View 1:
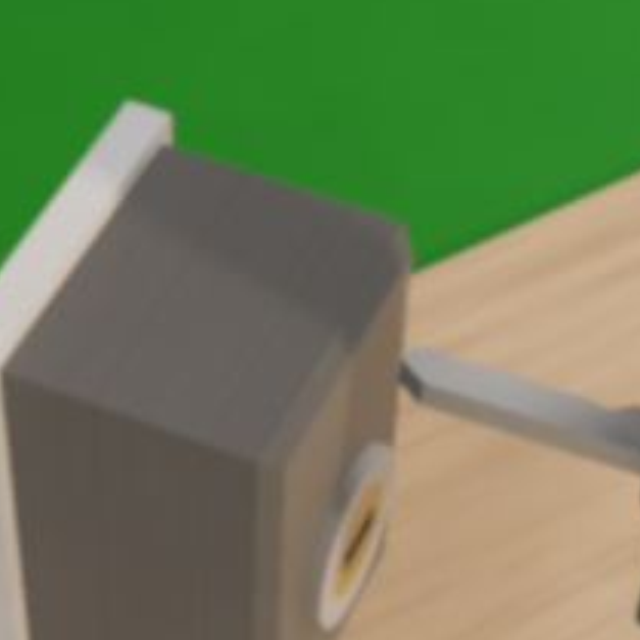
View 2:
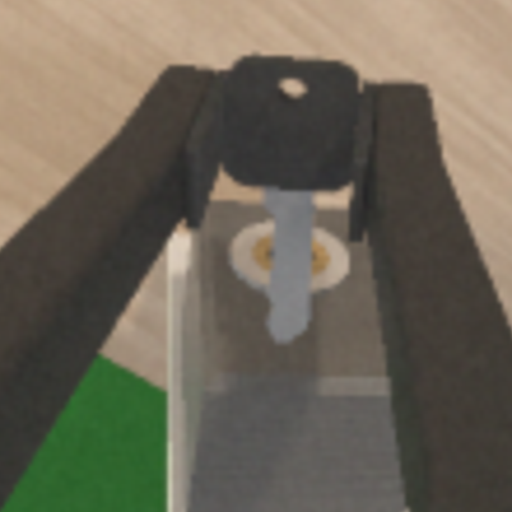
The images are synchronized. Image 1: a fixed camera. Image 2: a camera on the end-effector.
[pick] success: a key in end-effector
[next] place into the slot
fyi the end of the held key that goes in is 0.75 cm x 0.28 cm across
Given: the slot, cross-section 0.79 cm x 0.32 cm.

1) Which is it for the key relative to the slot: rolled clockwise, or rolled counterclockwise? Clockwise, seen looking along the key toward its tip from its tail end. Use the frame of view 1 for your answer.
Clockwise

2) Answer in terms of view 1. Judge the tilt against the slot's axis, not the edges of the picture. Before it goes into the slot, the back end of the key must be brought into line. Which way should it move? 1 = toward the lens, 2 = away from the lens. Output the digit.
1

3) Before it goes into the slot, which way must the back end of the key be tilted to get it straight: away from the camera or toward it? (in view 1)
The back end must be tilted 7° toward the camera.

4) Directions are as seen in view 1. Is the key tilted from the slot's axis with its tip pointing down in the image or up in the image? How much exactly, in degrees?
Down, 1 degree

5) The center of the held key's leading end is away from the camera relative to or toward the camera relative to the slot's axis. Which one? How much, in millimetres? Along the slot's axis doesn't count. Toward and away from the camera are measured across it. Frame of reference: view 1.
Toward, 17 mm

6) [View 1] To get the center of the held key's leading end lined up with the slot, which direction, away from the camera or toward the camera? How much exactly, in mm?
Away, 17 mm

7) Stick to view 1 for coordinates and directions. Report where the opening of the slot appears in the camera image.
(358, 538)

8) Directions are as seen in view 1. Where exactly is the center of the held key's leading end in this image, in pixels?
(402, 364)

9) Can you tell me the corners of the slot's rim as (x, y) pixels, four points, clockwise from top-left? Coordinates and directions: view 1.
(373, 503), (371, 522), (343, 574), (344, 555)

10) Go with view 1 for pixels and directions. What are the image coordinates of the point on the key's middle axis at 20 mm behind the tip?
(593, 425)

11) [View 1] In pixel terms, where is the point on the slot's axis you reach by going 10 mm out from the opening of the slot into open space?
(444, 569)

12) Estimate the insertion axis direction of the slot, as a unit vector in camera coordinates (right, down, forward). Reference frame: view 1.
[-0.92, -0.33, 0.21]

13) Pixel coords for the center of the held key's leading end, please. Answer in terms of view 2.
(283, 336)

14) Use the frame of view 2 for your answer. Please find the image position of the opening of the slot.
(291, 255)

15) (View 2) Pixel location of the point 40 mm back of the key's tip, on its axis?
(292, 100)

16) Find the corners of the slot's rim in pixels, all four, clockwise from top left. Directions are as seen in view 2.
(267, 248), (312, 250), (314, 261), (268, 259)

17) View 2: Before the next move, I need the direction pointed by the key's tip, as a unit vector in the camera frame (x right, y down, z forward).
[-0.07, 0.92, 0.40]

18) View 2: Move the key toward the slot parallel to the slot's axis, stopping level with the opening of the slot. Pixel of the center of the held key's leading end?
(281, 346)

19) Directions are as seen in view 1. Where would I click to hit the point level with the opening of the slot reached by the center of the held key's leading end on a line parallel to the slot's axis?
(384, 357)
